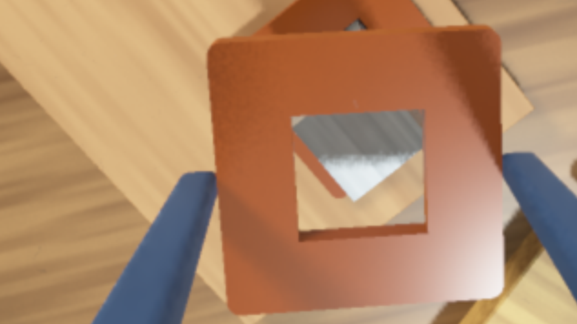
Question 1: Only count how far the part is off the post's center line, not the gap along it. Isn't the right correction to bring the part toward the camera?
No
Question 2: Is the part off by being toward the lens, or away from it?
Toward the lens, 2.2 mm.
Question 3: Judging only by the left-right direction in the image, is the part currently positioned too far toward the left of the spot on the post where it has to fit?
Yes
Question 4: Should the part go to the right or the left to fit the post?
It should go to the right.
